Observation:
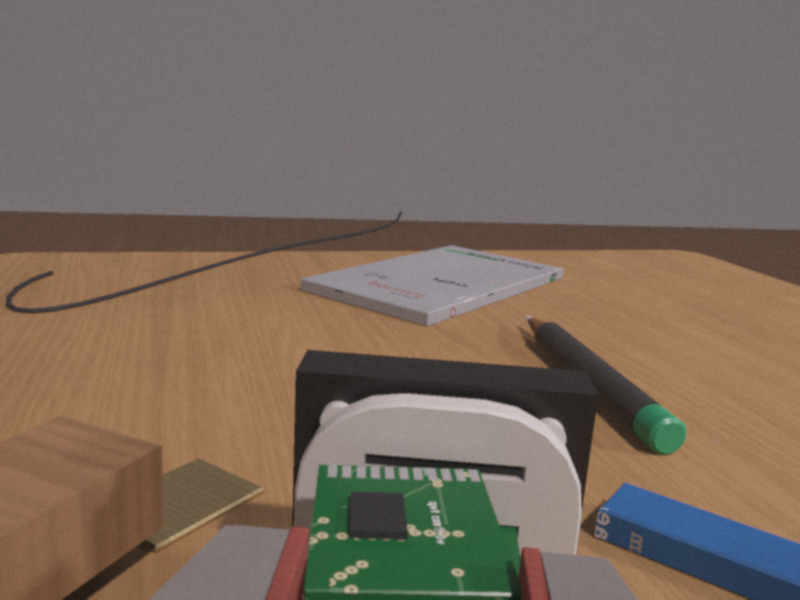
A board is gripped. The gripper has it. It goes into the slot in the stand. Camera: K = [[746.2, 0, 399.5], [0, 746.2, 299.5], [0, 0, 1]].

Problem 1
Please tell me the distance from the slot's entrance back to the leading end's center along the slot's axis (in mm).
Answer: 3.9 mm

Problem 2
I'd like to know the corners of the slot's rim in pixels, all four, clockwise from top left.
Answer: (364, 453), (526, 466), (524, 482), (363, 468)

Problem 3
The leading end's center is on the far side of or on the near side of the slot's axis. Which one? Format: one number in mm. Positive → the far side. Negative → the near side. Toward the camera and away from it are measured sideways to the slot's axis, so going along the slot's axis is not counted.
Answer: -0.9

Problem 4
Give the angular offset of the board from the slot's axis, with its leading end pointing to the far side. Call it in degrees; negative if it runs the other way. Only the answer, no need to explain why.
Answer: 3.2

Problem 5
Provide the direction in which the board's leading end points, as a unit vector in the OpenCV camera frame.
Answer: [-0.06, -0.22, 0.97]

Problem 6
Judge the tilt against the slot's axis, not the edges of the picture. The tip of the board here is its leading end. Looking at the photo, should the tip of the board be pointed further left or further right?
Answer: It should be pointed further right.

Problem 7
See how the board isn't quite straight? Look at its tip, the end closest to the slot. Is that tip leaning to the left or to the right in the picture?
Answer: Left

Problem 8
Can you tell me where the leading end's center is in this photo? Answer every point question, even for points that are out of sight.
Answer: (399, 471)

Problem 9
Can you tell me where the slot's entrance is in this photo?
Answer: (444, 467)

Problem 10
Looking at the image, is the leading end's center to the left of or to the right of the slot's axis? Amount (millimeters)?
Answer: left, 6.5 mm

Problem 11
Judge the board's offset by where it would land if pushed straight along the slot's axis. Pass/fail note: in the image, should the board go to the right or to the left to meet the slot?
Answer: To the right

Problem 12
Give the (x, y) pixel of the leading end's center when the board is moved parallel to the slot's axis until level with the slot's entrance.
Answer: (400, 458)

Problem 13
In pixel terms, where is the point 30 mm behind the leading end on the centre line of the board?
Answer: (414, 598)
